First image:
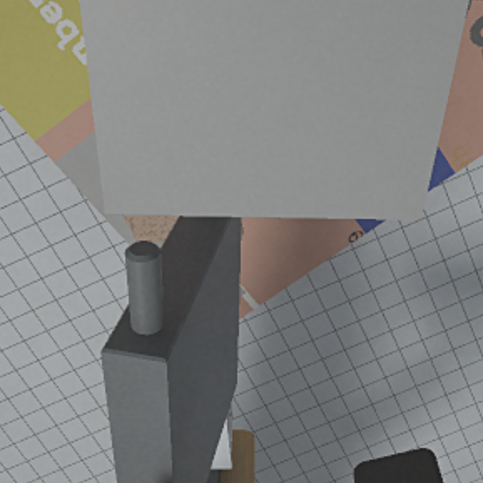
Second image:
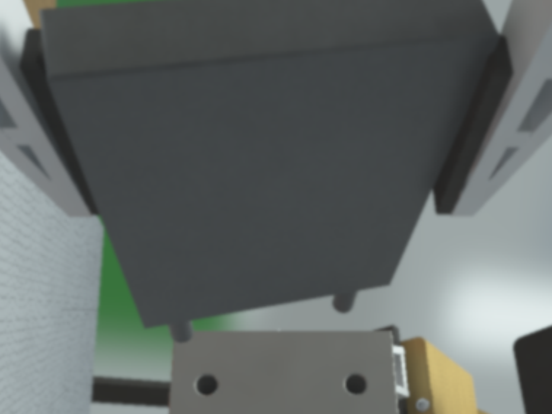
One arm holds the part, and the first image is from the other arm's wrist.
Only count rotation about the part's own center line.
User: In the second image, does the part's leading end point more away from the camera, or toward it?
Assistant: Away
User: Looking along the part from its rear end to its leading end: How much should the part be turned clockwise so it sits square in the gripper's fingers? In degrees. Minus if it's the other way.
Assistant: +12
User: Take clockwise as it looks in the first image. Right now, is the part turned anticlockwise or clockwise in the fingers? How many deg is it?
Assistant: 12 degrees clockwise
